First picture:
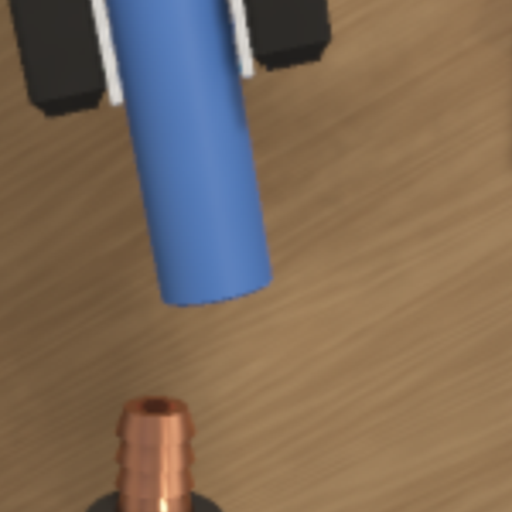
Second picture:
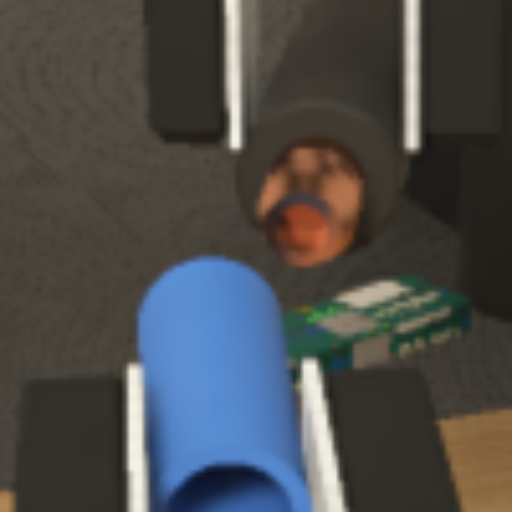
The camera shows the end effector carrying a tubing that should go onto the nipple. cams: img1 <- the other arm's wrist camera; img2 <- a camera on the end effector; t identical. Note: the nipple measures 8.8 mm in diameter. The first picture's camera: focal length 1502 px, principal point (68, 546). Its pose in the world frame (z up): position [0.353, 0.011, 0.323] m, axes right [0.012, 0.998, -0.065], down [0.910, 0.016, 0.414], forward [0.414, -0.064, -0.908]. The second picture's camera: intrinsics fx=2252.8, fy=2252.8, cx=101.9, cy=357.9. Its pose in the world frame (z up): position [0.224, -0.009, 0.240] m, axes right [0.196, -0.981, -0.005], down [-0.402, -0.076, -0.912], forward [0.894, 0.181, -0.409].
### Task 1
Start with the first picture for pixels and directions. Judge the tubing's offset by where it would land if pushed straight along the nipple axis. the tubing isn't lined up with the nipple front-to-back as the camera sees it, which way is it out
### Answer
back, away from the camera

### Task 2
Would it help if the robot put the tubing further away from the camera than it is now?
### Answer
No

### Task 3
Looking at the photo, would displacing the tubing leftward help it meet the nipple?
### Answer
Yes

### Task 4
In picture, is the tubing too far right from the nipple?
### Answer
Yes

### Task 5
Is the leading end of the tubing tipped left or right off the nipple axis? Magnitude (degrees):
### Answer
11.4° right

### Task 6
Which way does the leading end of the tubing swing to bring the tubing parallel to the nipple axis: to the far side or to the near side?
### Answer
Far side

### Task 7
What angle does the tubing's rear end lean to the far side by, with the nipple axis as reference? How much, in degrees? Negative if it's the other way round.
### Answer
3.1
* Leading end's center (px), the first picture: (217, 291)
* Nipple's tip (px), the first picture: (155, 406)
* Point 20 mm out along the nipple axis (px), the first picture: (158, 218)
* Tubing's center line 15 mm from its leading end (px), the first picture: (192, 148)
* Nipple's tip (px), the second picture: (302, 229)
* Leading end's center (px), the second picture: (209, 321)
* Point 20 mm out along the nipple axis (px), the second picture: (272, 319)
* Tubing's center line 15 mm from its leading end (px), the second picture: (218, 408)
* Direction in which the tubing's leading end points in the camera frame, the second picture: [0.00, -0.46, 0.89]
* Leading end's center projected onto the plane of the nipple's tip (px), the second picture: (229, 270)
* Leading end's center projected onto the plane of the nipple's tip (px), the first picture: (214, 393)

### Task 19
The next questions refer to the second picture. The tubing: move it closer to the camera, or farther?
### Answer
Closer

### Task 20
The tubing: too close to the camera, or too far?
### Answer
Too far
